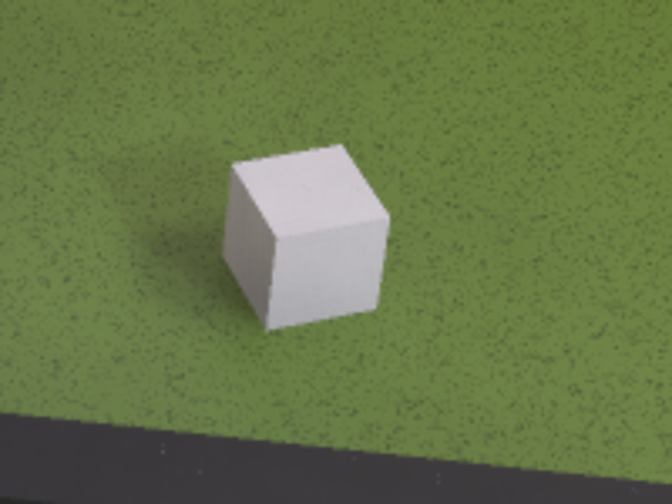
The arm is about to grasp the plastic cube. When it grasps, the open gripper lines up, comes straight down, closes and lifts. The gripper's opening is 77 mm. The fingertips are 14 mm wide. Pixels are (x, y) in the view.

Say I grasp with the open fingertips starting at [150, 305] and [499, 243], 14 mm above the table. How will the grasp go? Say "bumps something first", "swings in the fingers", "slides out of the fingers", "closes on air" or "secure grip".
secure grip
